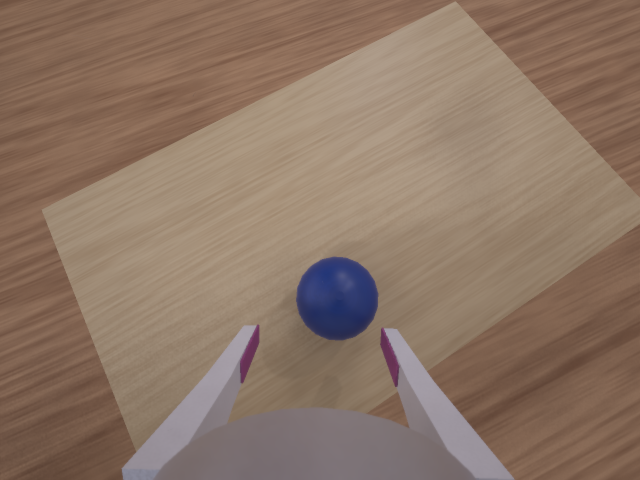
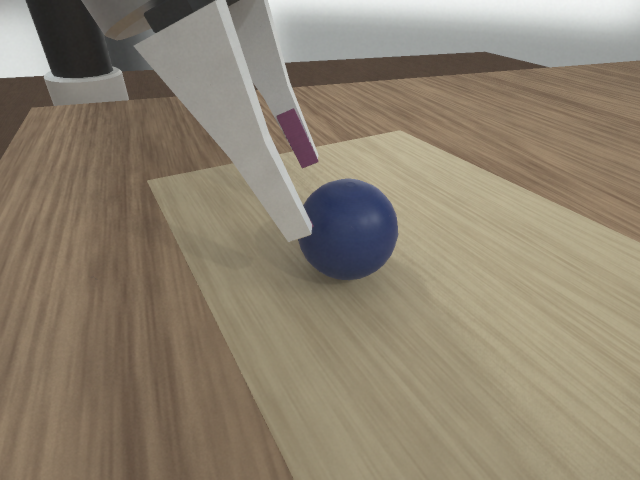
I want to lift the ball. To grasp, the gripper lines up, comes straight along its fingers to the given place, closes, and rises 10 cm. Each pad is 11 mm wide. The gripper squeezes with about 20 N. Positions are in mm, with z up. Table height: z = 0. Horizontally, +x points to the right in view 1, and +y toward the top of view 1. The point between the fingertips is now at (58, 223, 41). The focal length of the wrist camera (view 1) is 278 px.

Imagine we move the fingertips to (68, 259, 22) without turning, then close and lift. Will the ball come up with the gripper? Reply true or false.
true

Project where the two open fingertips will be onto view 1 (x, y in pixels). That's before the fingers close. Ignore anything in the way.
(283, 274) and (386, 276)

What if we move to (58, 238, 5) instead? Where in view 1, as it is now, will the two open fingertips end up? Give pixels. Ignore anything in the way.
(271, 306) and (368, 308)

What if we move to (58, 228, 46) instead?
(257, 325) and (382, 328)

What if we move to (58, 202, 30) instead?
(261, 369) and (378, 372)

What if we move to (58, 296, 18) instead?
(271, 222) and (368, 224)

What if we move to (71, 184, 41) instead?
(278, 410) and (407, 413)

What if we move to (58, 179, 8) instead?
(266, 399) and (373, 402)
